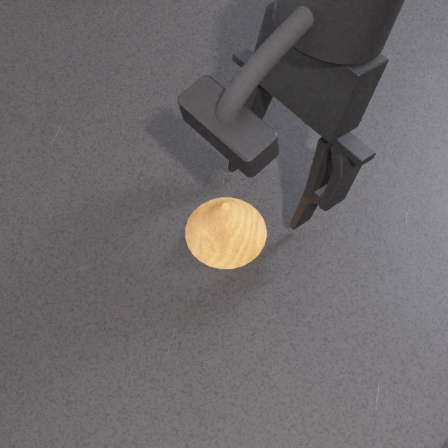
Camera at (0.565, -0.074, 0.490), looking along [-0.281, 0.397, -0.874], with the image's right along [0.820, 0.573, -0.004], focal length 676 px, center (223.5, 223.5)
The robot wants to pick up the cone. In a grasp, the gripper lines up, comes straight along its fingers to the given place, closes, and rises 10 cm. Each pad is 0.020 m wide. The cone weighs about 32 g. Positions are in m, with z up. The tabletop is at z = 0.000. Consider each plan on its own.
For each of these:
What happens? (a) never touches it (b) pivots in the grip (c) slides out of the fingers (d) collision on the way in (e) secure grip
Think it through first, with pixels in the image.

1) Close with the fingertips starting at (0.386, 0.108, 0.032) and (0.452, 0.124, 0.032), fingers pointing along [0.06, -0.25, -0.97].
Open fingertips: (170, 227) and (253, 255)
Their height above the table: 0.032 m
Way in: clear.
Between the pads: nothing. They close 0.005 m to the side of it.
Answer: a

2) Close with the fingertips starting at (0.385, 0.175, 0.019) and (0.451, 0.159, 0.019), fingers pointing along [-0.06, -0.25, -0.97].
Open fingertips: (219, 176) and (276, 230)
Their height above the table: 0.019 m
Way in: clear.
The fingers overlap it by 0.003 m from their tips.
They meet a corner or a slope.
That's too steep for friction to hold.
Answer: c
